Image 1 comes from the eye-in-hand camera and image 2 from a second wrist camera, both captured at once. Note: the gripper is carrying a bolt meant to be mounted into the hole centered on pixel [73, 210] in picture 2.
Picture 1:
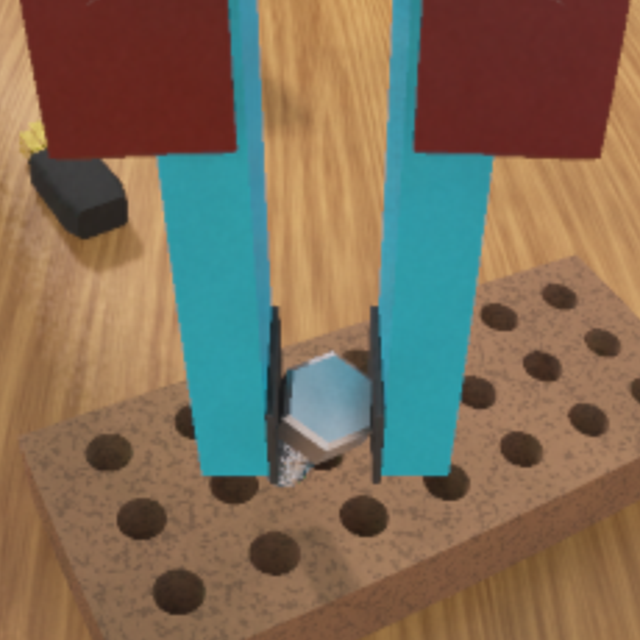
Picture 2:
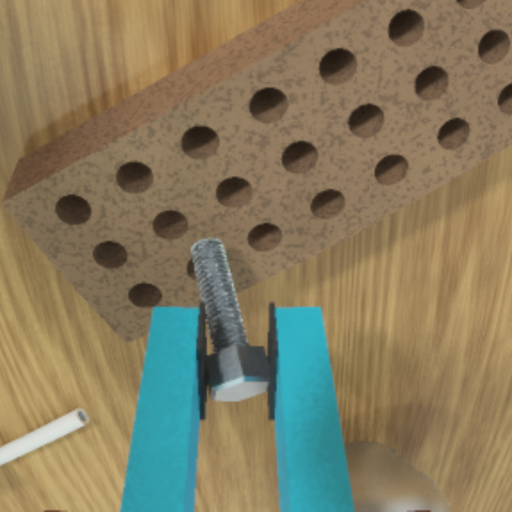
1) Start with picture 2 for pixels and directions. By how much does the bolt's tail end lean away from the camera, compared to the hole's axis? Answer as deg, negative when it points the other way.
+21

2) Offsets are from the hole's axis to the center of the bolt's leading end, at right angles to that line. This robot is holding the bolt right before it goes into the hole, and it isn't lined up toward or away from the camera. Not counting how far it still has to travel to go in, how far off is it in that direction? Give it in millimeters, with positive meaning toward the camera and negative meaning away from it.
-2.6 mm

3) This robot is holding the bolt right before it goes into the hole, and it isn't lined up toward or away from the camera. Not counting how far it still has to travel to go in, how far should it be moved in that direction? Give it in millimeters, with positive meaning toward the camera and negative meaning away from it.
+2.6 mm

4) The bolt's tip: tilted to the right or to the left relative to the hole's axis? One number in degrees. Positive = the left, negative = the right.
+10

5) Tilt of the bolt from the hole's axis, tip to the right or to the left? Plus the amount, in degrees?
10 degrees left

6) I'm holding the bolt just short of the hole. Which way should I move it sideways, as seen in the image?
Left.

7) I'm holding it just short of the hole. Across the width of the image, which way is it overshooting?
To the right.

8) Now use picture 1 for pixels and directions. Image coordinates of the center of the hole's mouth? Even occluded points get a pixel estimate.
[108, 452]

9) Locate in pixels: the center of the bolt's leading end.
[283, 466]

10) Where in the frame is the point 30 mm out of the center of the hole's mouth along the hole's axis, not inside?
[95, 336]

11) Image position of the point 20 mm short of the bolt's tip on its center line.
[306, 433]

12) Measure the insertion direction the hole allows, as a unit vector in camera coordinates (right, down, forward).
[-0.10, 0.65, 0.76]

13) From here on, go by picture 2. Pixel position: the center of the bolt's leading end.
[206, 246]

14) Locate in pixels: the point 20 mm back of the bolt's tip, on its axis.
[224, 321]

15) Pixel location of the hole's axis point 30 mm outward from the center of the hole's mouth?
[56, 290]

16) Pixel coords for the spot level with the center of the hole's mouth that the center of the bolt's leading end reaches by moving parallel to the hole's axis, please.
[205, 227]

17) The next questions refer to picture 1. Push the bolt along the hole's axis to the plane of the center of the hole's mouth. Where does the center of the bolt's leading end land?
[280, 492]

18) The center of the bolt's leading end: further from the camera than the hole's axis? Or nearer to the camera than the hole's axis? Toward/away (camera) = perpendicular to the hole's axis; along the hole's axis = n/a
Nearer
